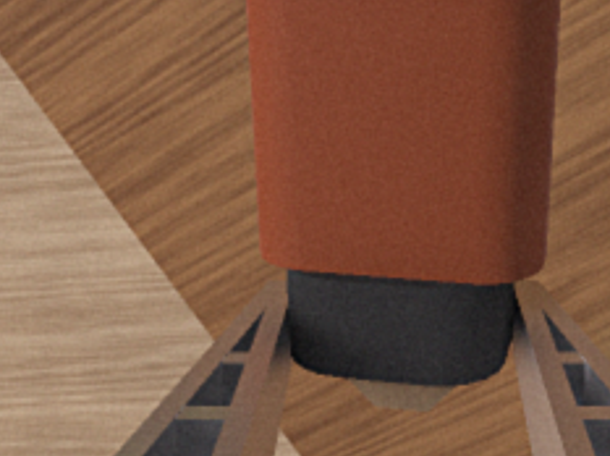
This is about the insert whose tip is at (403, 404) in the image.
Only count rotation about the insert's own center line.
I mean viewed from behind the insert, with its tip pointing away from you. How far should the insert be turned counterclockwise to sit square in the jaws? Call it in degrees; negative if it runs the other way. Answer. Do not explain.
12
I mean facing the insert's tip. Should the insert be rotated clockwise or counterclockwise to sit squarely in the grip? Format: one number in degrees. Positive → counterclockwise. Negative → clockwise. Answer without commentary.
-12
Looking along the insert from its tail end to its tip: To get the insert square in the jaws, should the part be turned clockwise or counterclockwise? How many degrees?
counterclockwise, 12 degrees
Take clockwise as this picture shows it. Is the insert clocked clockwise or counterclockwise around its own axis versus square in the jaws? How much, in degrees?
clockwise, 12 degrees
